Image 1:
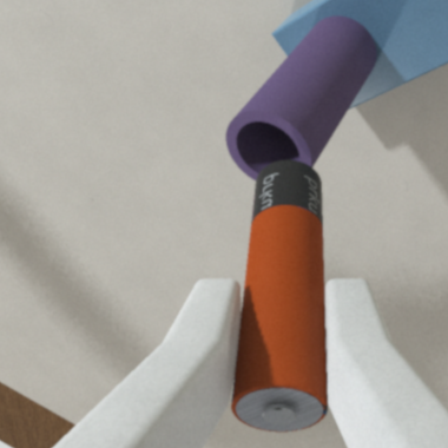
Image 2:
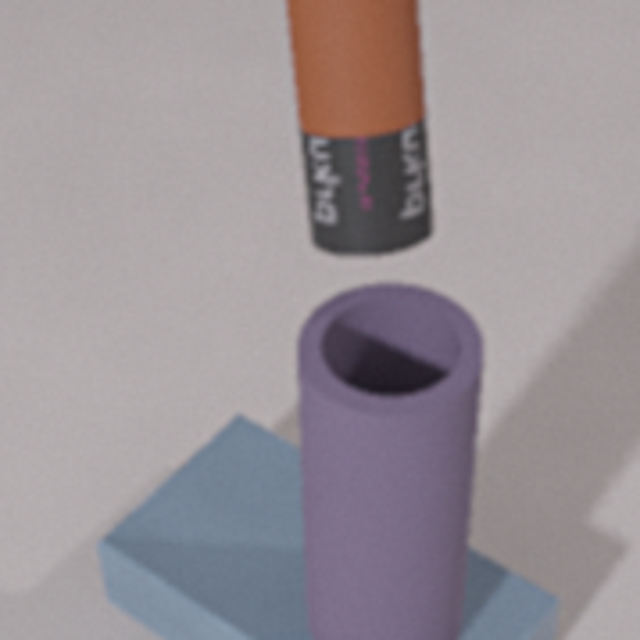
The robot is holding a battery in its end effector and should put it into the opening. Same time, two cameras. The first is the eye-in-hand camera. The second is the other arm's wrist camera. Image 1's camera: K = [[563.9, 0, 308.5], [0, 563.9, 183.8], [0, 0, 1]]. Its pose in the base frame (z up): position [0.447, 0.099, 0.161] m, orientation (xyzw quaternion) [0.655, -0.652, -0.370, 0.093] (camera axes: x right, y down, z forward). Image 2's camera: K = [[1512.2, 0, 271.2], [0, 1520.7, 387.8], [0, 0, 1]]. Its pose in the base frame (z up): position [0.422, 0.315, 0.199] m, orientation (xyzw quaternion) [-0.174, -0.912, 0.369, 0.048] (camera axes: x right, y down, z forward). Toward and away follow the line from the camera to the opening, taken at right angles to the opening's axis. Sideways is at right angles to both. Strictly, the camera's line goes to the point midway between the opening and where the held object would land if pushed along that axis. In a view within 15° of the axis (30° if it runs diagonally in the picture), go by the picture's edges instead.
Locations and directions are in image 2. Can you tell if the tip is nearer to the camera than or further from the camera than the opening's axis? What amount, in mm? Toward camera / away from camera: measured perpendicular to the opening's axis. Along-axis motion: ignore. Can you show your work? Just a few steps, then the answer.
Image 2: tip at (372, 236), opening at (390, 346)
Image 1: tip at (288, 184), opening at (267, 151)
Let g be the gap along the axis, d the offset away from image 2's camera, and s the offset to the right in image 2
s ≈ -2.8 mm
In image 2 it looks 15.9 mm out along the axis: 0.71 g + 0.7 d + 0.01 s = 15.9
In image 1 it looks 10.1 mm across the axis (right is positive): 0.97 d + 0.25 s = 10.1
Solving: g = 11.5 mm, d = 11.1 mm
Answer: Further, 11.1 mm
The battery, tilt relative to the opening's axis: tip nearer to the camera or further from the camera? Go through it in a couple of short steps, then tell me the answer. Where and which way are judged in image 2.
If it were straight, the battery would be seen about 49° from end-on
It's seen about 70° from end-on
Its back end leans 70 - 49 = 21° further from the camera, so its tip points nearer to the camera
Answer: Nearer
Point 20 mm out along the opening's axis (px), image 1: (236, 193)
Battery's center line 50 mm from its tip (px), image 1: (282, 342)
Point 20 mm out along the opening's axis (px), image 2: (392, 242)
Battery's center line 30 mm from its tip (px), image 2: (354, 31)
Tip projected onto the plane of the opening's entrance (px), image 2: (372, 293)
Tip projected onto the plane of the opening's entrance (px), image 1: (304, 161)
